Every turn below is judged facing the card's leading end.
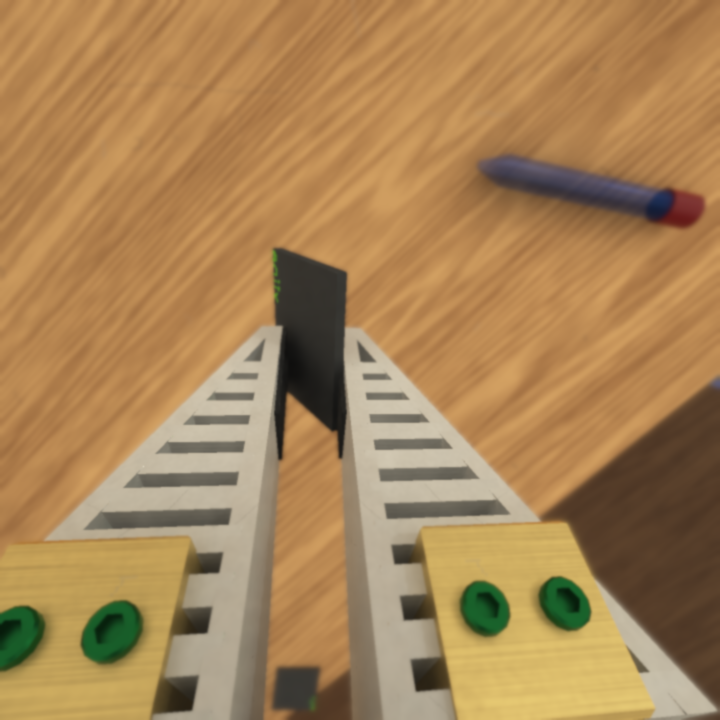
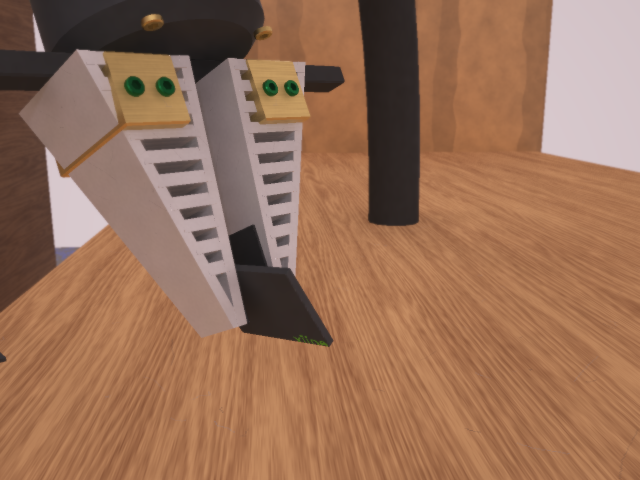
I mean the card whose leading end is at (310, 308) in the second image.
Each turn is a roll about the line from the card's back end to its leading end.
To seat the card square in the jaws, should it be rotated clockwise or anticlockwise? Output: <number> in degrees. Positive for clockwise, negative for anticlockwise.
+31
